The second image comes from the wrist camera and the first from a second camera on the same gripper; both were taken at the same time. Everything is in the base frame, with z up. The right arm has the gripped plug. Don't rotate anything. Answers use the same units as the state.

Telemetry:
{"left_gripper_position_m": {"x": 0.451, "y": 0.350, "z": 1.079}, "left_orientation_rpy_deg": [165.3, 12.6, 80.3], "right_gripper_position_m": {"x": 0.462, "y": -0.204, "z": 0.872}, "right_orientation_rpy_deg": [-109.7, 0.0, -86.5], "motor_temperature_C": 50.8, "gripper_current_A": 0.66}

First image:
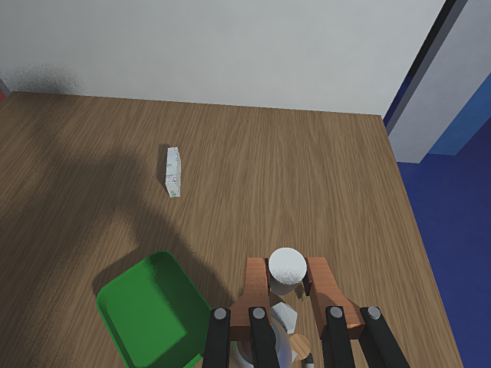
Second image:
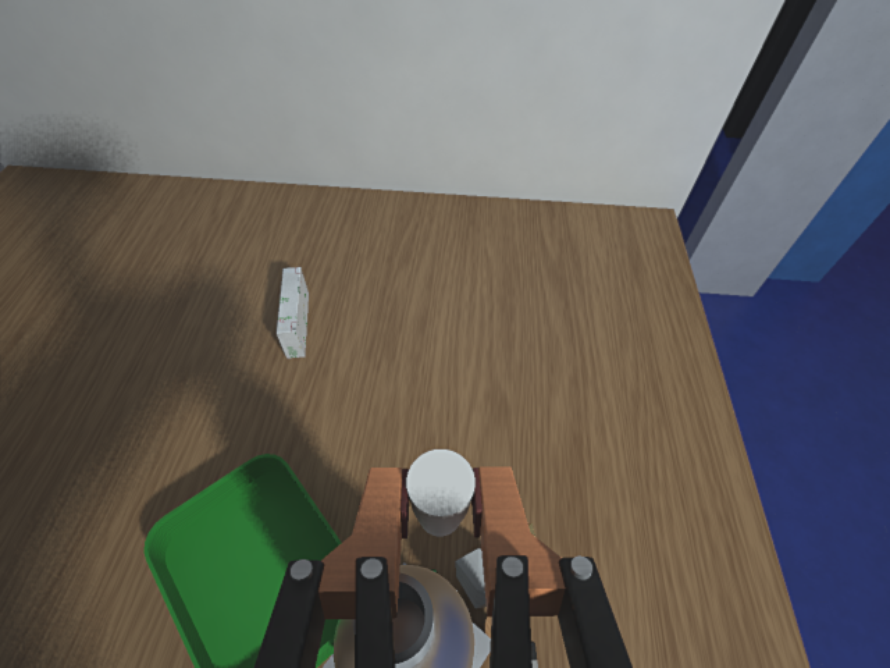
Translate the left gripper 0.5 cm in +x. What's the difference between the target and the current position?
{"x": 0.005, "y": 0.000, "z": 0.000}
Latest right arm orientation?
[-109.7, 0.0, -86.5]
